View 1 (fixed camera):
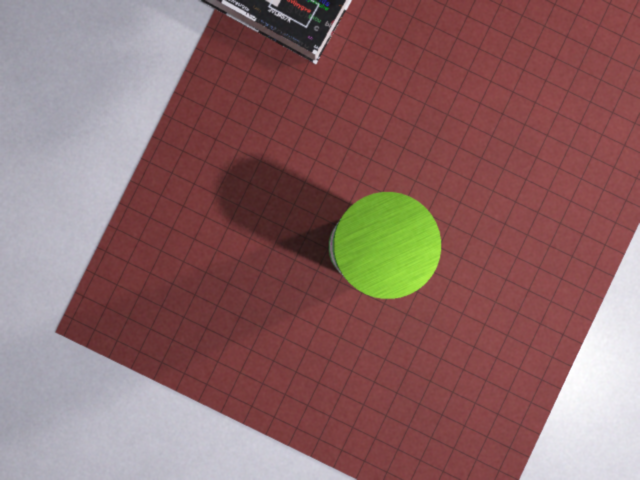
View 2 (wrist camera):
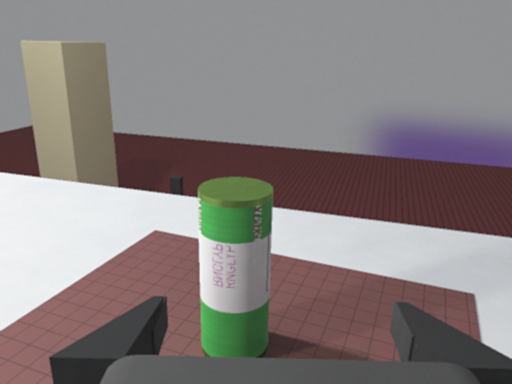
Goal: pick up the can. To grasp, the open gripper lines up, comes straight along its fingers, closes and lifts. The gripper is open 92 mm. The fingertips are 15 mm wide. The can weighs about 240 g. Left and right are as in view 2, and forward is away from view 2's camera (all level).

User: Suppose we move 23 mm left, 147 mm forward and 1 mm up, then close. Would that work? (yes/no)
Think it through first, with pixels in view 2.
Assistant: Open fingertips: [174, 190] and [300, 193]
Their height above the table: 128 mm
Way in: clear.
The fingers overlap it by 34 mm from their tips.
Width at the pads: 52 mm
Once gripped, the pads press on it head-on.
Weight: about 240 g
Center of mass: [235, 271]
The pads can hold that.
Answer: yes
